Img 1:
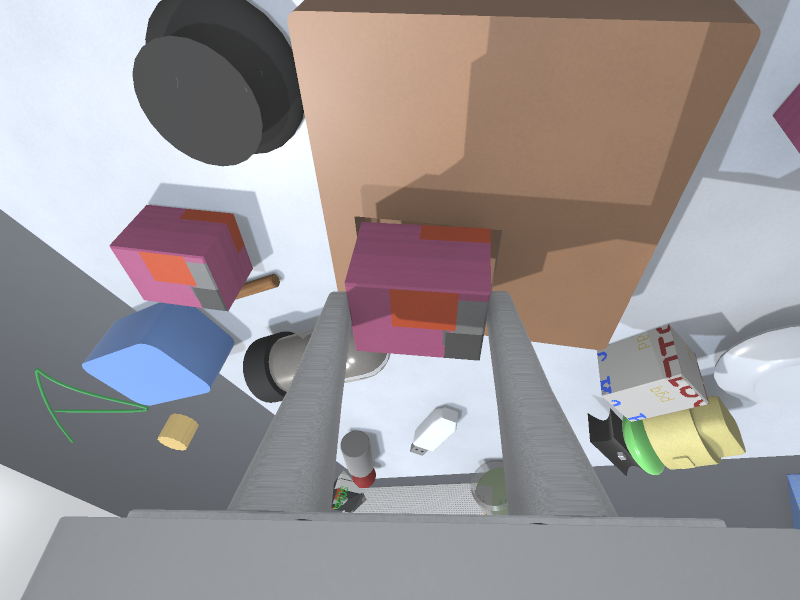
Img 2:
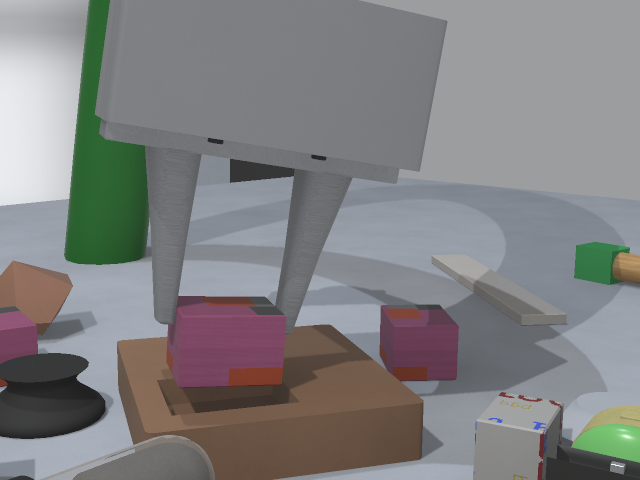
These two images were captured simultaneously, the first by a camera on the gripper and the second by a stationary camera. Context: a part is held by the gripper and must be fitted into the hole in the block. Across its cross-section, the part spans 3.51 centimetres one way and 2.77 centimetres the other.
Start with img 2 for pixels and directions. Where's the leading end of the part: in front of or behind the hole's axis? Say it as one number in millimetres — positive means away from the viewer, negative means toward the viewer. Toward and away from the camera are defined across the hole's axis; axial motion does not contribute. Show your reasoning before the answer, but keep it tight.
Img 2: leading end at (222, 374), hole at (225, 390)
Img 1: leading end at (424, 261), hole at (425, 267)
Let g be the gap along the axis, d the offset away from img 2's camera, and s the offset to the right in img 2
s ≈ -1.1 mm
In img 2 it looks 5.7 mm out along the axis: 0.94 g + 0.34 d = 5.7
In img 1 it looks -1.8 mm out along the axis: 0.7 g - 0.71 d + 0.04 s = -1.8
Solving: g = 3.8 mm, d = 6.2 mm
Answer: 6.2
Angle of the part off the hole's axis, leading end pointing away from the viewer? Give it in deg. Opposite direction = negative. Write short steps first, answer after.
If it were straight, the part would be seen about 71° from end-on
It's seen about 72° from end-on
Its tail end leans 72 - 71 = 1° away from the viewer, so its leading end points toward the viewer
Answer: -1
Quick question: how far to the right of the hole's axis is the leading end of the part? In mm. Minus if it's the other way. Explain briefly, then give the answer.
Leading end at (222, 374), hole at (225, 390)
Gap along the axis ≈ 3.8 mm
Pushed straight in, it lands at (222, 384)
Its miss has a component of 3.3 px to the left
Scale that way ≈ 2.91 px/mm
Offset = 3.3 / 2.91 = 1.1 mm
Answer: -1.1
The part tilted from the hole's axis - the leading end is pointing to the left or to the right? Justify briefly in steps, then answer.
Leading end at (222, 374)
20 mm back along its center line: (225, 318)
If it were straight, that would be at (221, 318)
The difference has a component of 3.9 px to the right
At about 2.92 px/mm, that's 3.9 / 2.92 = 1.3 mm
Its tail end leans asin(1.3 / 20) = 4° that way, so its leading end points to the left
Answer: Left
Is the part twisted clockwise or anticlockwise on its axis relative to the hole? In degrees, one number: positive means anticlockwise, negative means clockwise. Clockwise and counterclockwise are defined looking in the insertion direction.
0
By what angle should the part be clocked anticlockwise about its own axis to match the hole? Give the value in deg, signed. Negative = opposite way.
0
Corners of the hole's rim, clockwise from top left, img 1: (354, 216), (502, 230), (488, 312), (364, 297)
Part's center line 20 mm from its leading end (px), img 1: (418, 312)
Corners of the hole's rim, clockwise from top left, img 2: (156, 380), (272, 369), (299, 402), (171, 415)
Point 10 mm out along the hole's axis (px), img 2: (225, 362)
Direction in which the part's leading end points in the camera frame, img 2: [-0.08, 0.98, 0.16]
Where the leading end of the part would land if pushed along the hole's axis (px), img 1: (426, 252)
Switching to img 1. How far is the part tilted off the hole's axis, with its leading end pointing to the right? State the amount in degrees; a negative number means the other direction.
-4
